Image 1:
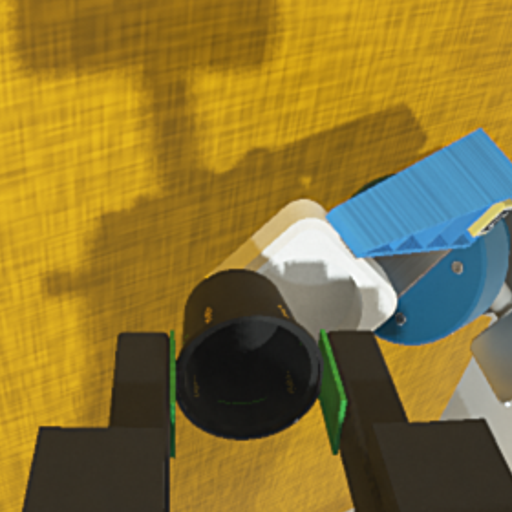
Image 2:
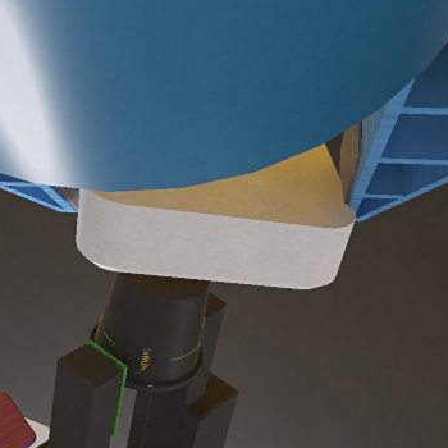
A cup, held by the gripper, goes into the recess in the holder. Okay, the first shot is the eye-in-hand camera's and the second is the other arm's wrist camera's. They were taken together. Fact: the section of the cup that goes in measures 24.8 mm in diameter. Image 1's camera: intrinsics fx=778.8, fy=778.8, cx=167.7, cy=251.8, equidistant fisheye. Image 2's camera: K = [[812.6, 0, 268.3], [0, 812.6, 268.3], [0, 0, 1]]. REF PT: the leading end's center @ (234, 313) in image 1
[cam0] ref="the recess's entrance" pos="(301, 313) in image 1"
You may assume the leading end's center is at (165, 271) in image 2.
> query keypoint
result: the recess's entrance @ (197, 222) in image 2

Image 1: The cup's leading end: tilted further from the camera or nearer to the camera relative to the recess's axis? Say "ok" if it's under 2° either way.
ok

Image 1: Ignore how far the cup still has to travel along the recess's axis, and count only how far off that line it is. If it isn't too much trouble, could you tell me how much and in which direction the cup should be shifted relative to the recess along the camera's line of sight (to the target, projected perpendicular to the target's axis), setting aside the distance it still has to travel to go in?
28.0 mm away from the camera

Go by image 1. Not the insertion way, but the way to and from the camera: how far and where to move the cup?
28.0 mm farther from the camera
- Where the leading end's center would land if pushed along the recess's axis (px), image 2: (188, 149)

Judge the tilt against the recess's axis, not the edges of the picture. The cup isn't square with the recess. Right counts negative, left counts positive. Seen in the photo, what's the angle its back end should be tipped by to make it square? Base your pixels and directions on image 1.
3°

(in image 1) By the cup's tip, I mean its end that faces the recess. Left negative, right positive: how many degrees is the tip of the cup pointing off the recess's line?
-3°
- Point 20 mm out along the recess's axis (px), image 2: (181, 296)
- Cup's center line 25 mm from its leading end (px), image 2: (148, 342)
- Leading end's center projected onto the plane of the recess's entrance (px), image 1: (224, 246)
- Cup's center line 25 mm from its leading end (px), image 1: (247, 371)
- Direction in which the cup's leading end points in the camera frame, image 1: [-0.04, -0.44, 0.90]
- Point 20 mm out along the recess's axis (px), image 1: (312, 350)
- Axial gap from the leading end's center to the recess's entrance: 36.9 mm

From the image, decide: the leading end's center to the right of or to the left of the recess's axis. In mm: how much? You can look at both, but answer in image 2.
Left, 5.0 mm

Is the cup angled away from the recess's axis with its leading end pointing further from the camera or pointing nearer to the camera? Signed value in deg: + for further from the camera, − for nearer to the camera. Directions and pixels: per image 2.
1

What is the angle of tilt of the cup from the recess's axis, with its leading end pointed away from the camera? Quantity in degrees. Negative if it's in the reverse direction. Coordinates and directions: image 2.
1
